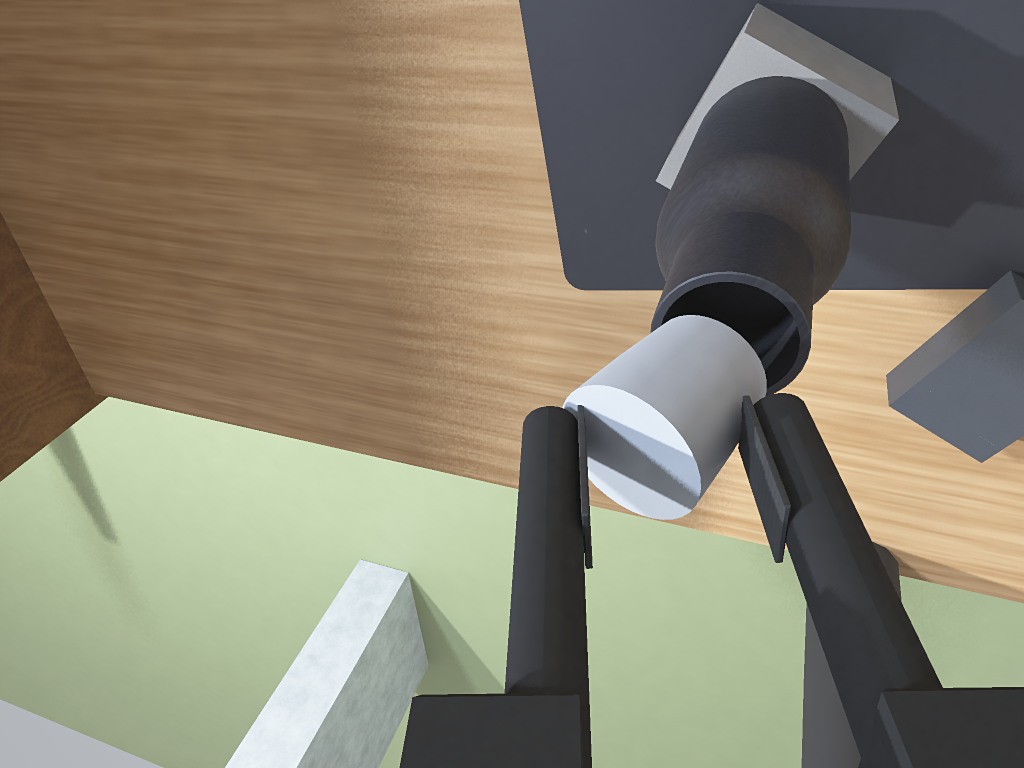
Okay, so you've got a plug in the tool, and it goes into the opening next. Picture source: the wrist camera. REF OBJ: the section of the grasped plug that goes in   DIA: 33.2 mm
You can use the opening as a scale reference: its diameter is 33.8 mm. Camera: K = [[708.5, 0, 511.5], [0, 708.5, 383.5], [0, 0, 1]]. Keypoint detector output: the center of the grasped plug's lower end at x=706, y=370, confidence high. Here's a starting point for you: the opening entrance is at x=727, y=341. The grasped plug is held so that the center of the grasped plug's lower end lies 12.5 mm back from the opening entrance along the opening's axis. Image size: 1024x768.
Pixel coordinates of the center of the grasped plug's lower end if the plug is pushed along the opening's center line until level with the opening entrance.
x=713, y=341
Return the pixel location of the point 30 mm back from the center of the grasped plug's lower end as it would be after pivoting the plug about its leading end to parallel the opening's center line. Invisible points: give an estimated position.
x=686, y=452
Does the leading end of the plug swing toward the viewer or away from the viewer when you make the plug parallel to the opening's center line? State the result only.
Away
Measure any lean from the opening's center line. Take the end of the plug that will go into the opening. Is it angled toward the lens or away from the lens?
Toward the lens
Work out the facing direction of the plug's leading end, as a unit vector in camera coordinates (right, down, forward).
[0.65, -0.53, 0.54]
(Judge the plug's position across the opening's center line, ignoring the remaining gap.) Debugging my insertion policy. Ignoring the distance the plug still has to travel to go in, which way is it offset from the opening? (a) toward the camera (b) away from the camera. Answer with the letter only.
b
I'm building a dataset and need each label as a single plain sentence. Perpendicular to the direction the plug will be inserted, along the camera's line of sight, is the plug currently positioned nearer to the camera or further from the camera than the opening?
It is positioned further from the camera.
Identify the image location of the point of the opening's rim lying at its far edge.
x=715, y=393
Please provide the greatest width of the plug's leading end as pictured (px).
127 px
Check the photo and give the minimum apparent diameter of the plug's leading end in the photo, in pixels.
90 px
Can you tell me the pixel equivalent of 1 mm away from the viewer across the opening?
3.4
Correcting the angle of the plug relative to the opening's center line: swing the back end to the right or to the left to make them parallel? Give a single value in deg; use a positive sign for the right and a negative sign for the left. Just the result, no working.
21
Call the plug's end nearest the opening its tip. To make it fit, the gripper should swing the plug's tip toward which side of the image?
Left
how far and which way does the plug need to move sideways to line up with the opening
3 mm right
